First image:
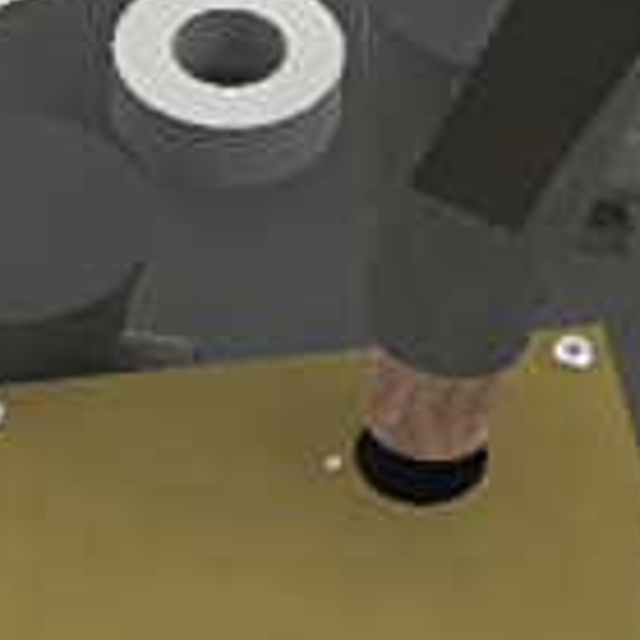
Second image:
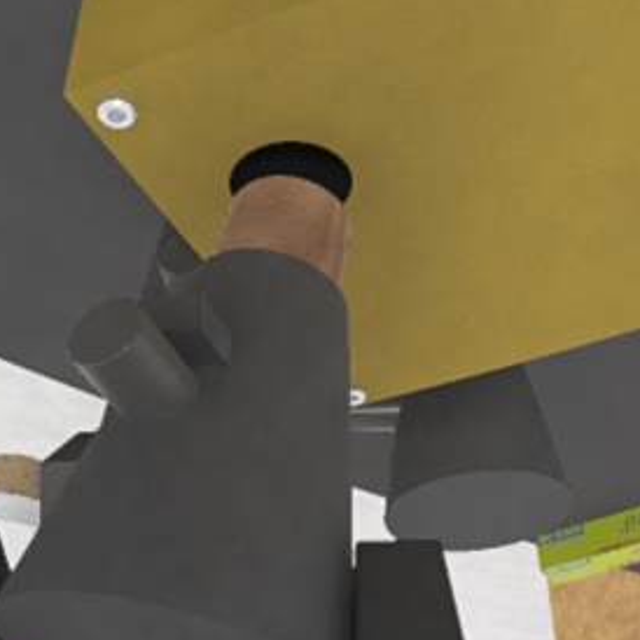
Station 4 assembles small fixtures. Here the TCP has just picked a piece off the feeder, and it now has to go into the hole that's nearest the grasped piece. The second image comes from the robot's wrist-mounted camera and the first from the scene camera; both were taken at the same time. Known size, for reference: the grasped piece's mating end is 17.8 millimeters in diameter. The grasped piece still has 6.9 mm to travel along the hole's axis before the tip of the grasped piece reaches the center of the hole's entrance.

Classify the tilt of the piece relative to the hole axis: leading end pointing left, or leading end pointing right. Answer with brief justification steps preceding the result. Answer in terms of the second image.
Leading end at (291, 219)
50 mm back along its center line: (208, 527)
If it were straight, that would be at (296, 545)
The difference has a component of 87.2 px left
At about 8.59 px/mm, that's 87.2 / 8.59 = 10.2 mm
Its tail end leans asin(10.2 / 50) = 12° that way, so its leading end points right
=> Right
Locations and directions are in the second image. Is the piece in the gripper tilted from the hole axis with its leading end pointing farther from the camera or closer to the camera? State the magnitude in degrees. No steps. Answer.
3° farther
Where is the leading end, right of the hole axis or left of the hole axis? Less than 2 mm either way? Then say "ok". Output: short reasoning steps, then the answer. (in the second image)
Leading end at (291, 219), hole at (290, 184)
Gap along the axis ≈ 6.9 mm
Pushed straight in, it lands at (290, 183)
Its miss has a component of 0.0 px left
Scale that way ≈ 6.79 px/mm
Offset = 0.0 / 6.79 = 0.0 mm
=> ok
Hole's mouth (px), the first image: (420, 454)
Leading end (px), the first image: (425, 421)
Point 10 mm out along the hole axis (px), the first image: (426, 405)
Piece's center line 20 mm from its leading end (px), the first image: (452, 302)
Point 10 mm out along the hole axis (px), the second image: (291, 236)
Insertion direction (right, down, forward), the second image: [-0.04, -0.72, 0.69]
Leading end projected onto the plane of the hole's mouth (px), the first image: (421, 454)
